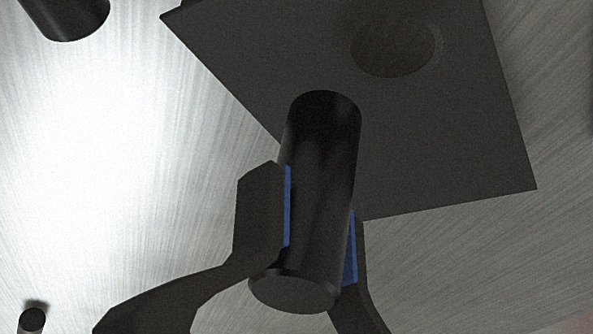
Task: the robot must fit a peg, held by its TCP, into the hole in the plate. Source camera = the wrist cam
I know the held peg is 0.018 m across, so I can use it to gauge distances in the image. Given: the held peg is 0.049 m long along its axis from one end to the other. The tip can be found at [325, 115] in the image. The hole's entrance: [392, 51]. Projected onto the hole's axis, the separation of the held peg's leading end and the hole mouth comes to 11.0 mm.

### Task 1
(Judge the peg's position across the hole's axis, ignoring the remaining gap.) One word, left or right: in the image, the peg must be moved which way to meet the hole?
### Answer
right

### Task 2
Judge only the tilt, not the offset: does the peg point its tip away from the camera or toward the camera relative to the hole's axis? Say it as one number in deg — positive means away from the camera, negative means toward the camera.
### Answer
7

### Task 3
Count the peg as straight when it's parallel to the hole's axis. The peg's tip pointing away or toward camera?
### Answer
away

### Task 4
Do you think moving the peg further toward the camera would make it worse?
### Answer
No

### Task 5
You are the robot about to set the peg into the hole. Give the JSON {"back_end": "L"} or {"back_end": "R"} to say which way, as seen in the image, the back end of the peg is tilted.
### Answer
{"back_end": "L"}

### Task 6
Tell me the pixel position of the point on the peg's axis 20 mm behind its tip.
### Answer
[314, 178]

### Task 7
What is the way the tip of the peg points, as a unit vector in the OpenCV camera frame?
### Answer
[0.15, -0.80, 0.57]

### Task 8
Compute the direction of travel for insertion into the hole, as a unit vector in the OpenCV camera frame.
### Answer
[0.06, -0.87, 0.48]

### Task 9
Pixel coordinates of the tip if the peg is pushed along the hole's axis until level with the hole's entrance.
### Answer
[327, 81]
